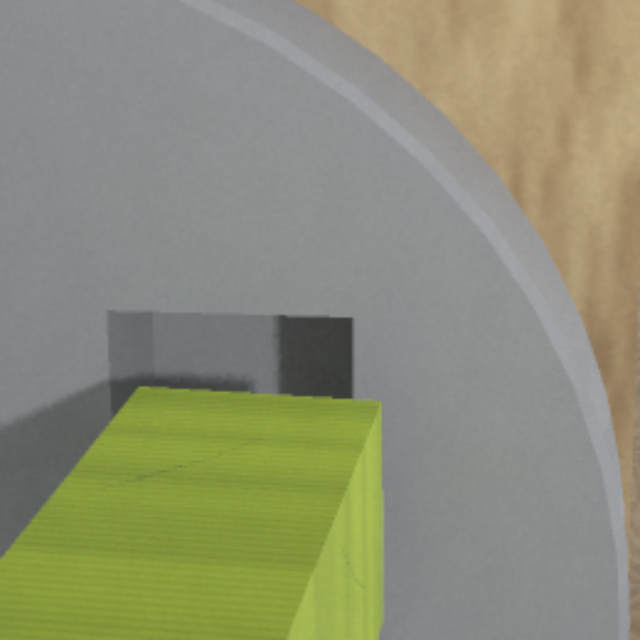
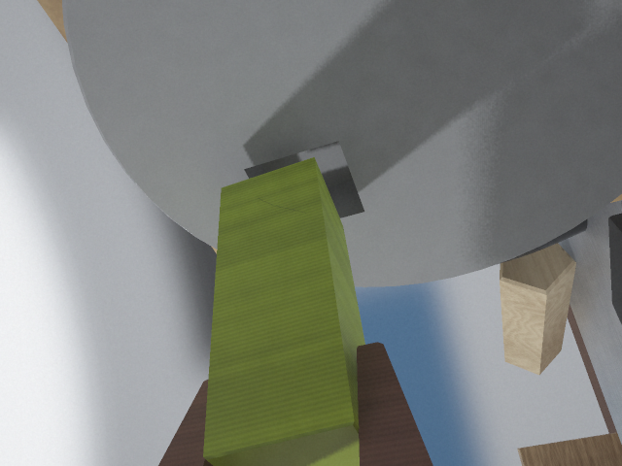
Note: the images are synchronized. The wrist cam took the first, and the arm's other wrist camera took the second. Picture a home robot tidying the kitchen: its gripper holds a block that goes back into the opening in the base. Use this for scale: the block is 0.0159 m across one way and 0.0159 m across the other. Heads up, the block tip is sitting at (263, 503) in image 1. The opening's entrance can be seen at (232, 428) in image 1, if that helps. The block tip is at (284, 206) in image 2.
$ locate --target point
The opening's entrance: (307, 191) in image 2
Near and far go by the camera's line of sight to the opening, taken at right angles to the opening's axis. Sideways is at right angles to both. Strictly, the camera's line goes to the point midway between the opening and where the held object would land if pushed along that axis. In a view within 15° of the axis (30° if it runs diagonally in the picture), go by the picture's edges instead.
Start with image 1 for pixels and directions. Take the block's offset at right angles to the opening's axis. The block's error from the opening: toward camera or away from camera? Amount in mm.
Away from camera, 0.9 mm.
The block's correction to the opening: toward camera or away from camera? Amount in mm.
Toward camera, 0.9 mm.
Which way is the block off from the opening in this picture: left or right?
right
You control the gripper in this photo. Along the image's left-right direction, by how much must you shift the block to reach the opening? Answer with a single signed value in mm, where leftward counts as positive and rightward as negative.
+4.0 mm
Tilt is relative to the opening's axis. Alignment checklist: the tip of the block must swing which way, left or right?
left
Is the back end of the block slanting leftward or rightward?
It slants leftward.
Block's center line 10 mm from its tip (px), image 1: (216, 596)
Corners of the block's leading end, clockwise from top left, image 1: (140, 384), (382, 399), (383, 619), (150, 602)
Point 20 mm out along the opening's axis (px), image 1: (143, 605)
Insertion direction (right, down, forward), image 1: [0.03, -0.20, 0.98]
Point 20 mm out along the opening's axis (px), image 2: (310, 277)
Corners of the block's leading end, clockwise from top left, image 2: (221, 186), (314, 156), (342, 225), (259, 250)
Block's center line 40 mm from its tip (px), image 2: (301, 435)
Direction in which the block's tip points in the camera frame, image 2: [-0.08, -0.69, 0.72]
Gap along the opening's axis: 5.4 mm
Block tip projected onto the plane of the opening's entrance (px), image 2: (284, 186)
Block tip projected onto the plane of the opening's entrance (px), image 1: (280, 462)
